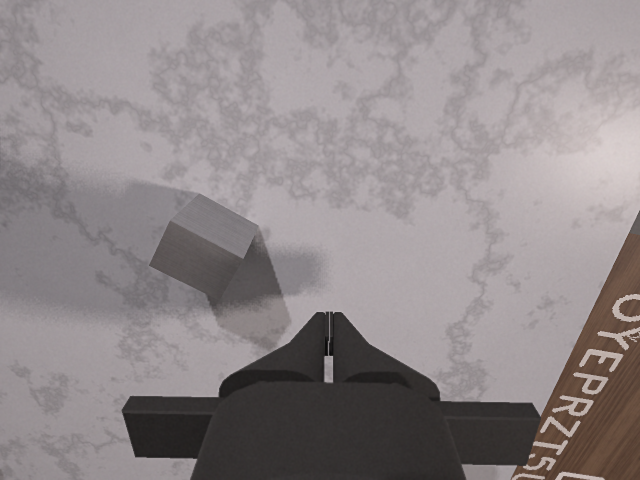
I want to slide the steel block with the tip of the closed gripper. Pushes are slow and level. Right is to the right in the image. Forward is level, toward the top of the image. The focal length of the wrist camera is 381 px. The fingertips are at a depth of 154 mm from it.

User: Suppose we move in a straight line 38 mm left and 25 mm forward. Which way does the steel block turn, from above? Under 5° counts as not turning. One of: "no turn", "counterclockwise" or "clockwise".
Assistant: no turn
